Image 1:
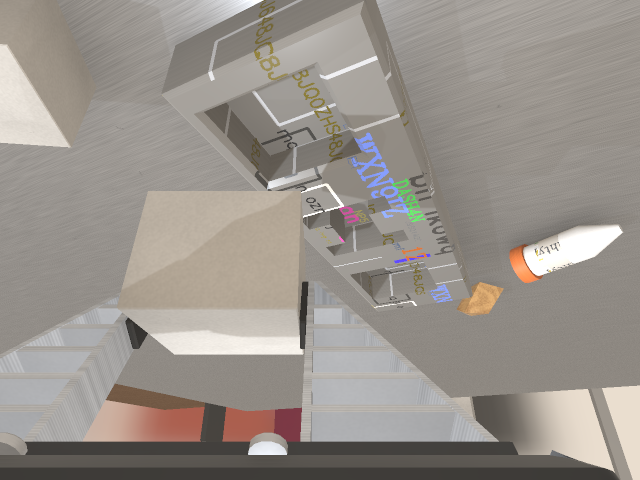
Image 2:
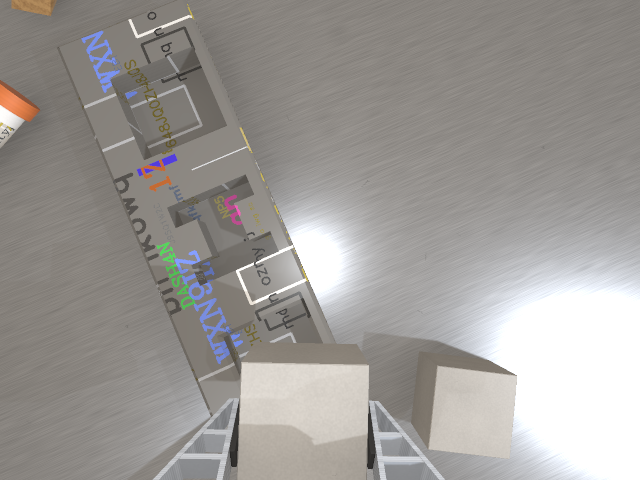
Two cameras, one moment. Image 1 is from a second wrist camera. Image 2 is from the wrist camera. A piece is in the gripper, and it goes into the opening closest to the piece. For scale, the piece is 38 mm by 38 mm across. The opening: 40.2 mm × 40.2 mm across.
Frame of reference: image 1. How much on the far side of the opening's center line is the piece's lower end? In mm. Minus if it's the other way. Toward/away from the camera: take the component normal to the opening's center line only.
-1

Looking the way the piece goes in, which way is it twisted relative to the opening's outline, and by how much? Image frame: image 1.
Clockwise, 25°

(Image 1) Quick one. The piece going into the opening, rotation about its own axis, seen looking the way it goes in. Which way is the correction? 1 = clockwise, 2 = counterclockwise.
2
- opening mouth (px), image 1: (287, 137)
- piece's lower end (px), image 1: (238, 230)
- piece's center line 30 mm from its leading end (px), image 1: (225, 331)
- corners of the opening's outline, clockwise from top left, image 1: (202, 116), (314, 70), (362, 156), (268, 185)
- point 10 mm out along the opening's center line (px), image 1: (286, 159)
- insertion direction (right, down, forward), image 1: [0.00, -0.86, 0.50]
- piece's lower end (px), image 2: (304, 394)
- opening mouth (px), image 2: (278, 360)
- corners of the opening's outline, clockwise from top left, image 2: (222, 338), (301, 303), (335, 382), (256, 418)
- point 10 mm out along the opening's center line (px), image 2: (277, 365)
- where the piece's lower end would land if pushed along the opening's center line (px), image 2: (305, 367)
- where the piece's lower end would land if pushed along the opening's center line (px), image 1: (250, 131)
